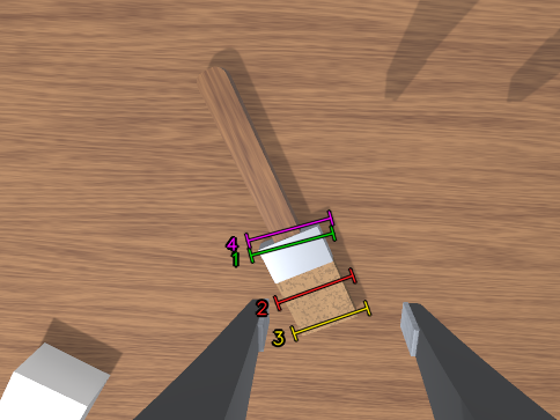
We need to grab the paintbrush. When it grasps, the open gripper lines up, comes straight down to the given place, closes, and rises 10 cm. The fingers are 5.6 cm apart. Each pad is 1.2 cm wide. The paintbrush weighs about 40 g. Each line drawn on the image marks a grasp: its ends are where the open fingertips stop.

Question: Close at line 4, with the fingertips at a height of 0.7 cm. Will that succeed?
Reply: Yes
